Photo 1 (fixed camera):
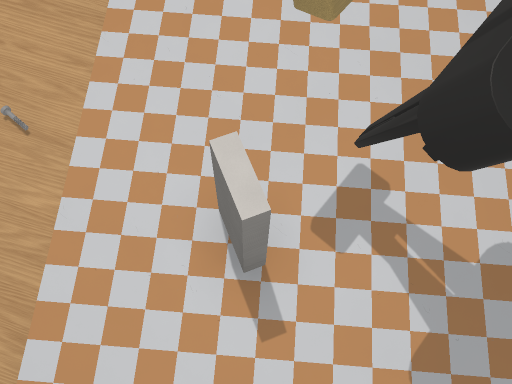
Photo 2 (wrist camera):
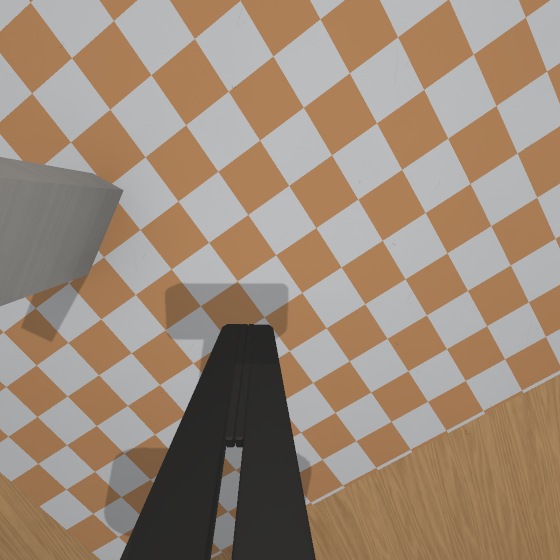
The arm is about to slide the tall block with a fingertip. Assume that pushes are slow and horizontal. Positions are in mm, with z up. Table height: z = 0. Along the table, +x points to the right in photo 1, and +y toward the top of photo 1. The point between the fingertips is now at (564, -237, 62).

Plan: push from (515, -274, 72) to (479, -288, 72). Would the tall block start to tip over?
Yes.
